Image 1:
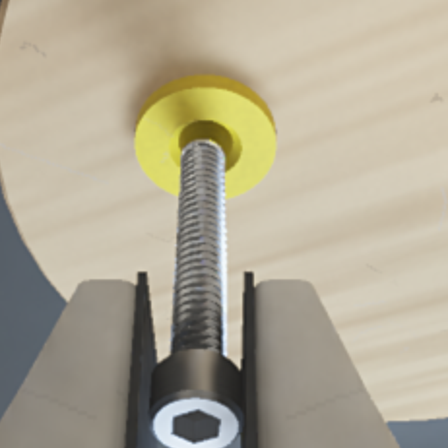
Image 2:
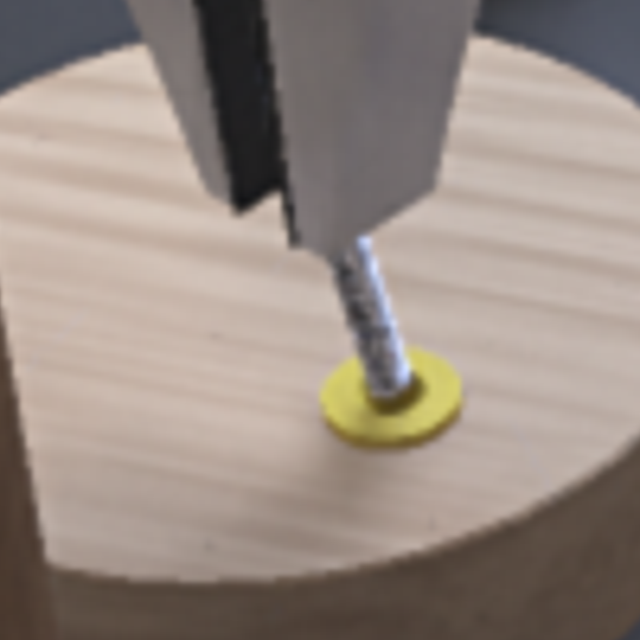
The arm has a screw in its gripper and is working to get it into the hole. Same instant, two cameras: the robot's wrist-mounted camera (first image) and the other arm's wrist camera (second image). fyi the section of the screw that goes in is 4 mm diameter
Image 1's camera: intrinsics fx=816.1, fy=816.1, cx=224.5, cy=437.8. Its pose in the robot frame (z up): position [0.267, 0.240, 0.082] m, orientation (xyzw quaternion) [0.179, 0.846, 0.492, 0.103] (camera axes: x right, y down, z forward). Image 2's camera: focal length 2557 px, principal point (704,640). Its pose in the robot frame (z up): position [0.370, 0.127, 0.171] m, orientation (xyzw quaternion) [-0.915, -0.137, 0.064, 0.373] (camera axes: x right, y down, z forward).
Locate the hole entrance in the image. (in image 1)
(205,148)
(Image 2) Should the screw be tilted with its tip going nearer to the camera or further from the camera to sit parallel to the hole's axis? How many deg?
6° nearer
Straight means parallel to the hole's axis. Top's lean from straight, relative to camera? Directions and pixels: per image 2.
6° toward the camera.
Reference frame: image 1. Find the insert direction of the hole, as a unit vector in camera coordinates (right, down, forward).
[0.00, -0.87, 0.49]
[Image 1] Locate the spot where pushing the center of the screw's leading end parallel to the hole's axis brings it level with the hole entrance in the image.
(203,147)
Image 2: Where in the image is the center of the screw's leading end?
(389,381)
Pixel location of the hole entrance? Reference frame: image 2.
(391,391)
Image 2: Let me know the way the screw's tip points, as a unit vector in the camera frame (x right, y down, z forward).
[0.12, 0.60, 0.79]
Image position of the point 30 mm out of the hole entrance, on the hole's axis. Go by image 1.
(201,443)
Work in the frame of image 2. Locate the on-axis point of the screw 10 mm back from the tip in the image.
(363,302)
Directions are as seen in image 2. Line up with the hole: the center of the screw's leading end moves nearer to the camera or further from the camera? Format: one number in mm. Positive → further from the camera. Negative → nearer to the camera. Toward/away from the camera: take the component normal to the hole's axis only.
0
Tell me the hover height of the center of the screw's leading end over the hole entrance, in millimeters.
1
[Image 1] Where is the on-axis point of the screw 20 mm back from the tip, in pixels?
(198,312)
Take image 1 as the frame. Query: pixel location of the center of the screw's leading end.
(202,158)
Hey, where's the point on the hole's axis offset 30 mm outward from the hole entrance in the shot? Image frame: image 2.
(353,106)
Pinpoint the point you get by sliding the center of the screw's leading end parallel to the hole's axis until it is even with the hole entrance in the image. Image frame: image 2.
(391,393)
